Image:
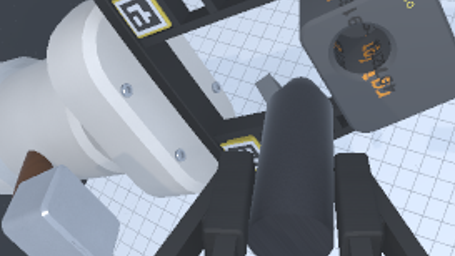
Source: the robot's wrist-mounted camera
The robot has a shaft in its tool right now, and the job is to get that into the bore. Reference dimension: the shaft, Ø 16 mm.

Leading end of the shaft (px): (301, 89)
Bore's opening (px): (362, 52)
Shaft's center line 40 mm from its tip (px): (293, 205)
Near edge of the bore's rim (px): (361, 27)
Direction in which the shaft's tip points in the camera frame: [0.04, -0.48, 0.88]
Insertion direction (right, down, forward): [0.00, -0.48, 0.88]
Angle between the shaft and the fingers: 11°
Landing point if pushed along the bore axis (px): (301, 52)
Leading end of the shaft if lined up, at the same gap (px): (369, 89)

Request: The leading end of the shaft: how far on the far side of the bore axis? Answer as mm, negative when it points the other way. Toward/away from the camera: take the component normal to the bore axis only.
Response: -2

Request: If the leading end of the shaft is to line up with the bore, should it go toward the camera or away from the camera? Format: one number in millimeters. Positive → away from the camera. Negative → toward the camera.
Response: +2

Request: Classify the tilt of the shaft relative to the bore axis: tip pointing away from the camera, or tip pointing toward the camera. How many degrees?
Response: Away, 1°

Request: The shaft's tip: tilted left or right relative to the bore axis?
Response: Right

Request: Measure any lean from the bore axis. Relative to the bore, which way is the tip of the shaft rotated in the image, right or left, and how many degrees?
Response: Right, 2 degrees
